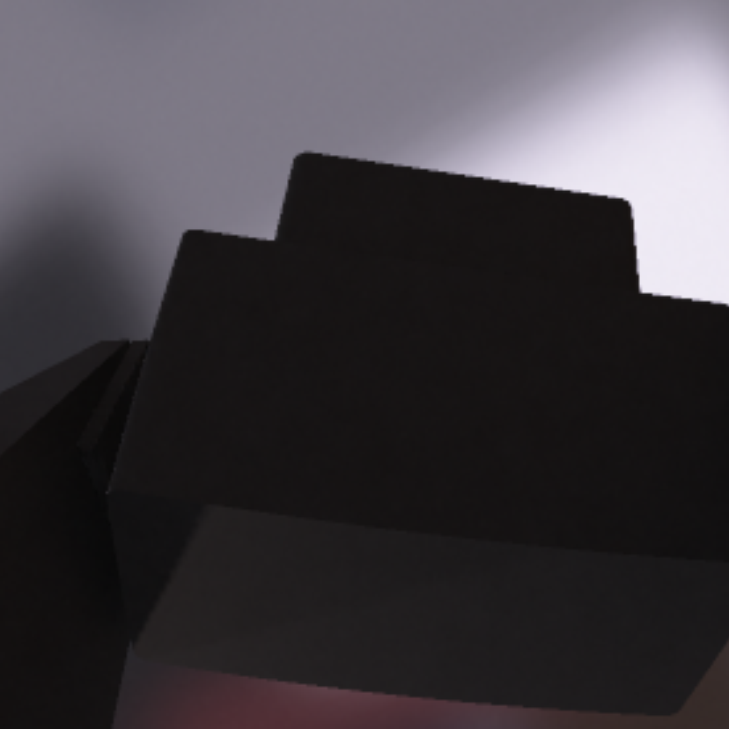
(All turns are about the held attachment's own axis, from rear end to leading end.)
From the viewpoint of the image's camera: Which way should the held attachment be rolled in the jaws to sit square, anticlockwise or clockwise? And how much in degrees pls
17° anticlockwise
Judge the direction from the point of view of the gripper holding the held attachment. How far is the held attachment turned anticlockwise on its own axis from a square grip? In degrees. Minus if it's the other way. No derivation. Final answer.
-17
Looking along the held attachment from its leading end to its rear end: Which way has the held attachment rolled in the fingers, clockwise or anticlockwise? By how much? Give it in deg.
17° anticlockwise
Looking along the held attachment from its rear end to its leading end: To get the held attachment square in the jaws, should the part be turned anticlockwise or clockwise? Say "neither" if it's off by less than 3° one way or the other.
Anticlockwise
